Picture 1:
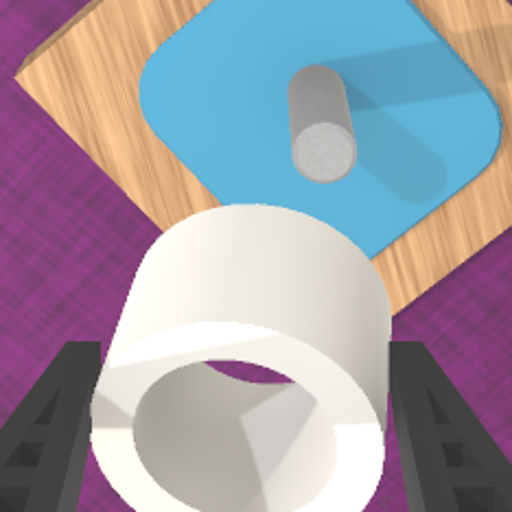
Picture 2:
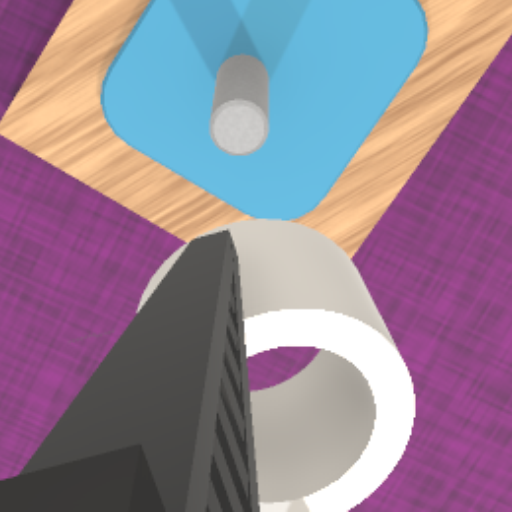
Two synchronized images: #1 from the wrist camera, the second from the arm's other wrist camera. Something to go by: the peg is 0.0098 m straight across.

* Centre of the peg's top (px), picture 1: (324, 155)
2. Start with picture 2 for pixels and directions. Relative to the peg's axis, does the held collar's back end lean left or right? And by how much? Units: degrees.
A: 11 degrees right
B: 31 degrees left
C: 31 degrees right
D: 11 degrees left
A
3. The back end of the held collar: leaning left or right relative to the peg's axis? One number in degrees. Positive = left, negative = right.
-11
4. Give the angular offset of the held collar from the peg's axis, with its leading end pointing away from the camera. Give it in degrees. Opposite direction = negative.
-4
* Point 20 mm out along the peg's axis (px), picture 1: (332, 211)
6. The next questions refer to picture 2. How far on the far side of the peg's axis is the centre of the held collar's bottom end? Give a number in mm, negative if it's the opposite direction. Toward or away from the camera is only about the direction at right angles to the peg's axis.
9.3
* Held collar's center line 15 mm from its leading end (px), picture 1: (242, 403)
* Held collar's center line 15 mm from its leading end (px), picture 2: (275, 395)
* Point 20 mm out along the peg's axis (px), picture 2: (235, 174)
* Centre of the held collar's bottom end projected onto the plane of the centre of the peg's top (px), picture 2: (255, 182)
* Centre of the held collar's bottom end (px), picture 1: (260, 312)
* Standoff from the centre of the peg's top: 47.4 mm
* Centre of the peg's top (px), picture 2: (238, 129)
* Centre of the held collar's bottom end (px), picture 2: (252, 322)
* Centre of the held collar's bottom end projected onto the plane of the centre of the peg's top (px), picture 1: (259, 155)
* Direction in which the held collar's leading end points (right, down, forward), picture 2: [-0.19, -0.34, 0.92]
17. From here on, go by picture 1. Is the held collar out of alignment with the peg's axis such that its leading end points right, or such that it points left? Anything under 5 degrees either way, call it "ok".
Right
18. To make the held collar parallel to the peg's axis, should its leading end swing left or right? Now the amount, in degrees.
8 degrees left
